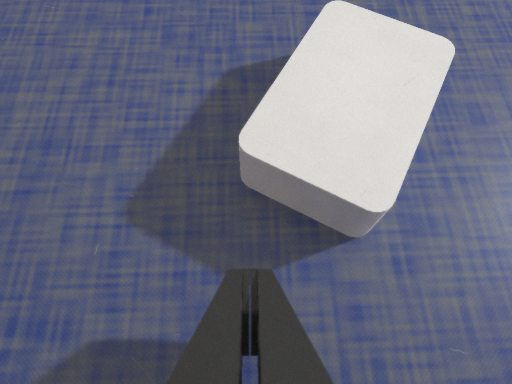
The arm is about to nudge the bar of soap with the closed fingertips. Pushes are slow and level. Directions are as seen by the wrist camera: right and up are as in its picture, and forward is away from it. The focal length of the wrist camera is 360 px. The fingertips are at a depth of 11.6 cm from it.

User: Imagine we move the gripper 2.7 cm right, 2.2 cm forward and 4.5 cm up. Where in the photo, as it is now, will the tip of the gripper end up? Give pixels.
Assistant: (320, 155)

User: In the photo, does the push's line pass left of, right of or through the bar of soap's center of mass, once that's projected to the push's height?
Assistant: Through it

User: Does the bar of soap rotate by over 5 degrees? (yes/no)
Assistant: no

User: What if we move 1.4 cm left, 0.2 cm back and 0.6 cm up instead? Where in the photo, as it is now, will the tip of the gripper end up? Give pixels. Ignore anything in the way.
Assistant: (205, 271)

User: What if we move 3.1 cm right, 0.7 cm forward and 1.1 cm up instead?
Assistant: (339, 251)

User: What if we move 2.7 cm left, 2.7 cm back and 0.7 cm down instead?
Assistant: (137, 346)

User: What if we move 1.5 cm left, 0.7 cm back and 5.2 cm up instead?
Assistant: (201, 123)

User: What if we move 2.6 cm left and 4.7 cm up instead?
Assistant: (169, 142)

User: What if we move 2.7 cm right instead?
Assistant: (332, 288)

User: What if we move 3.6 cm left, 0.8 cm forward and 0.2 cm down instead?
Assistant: (145, 288)
